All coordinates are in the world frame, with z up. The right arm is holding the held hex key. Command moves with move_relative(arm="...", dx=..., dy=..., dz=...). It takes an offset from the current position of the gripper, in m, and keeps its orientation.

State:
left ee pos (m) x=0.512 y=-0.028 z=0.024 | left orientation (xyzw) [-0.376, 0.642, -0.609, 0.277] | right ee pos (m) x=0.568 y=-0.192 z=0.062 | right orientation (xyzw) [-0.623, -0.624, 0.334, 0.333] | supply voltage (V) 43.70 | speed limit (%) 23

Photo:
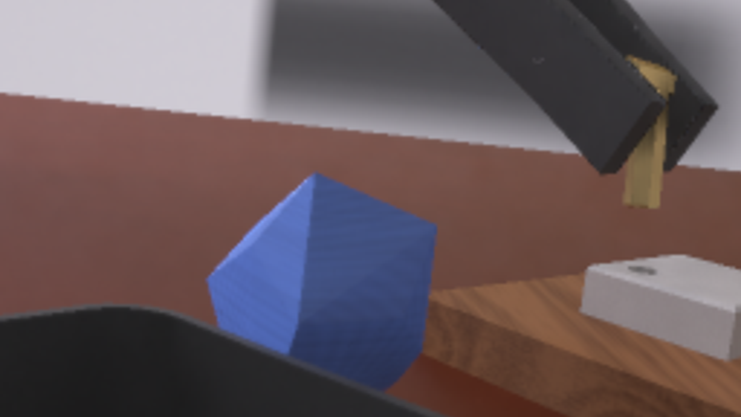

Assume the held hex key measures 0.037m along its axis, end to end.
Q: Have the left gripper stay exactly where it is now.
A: move_relative(arm="left", dx=0.000, dy=0.000, dz=0.000)
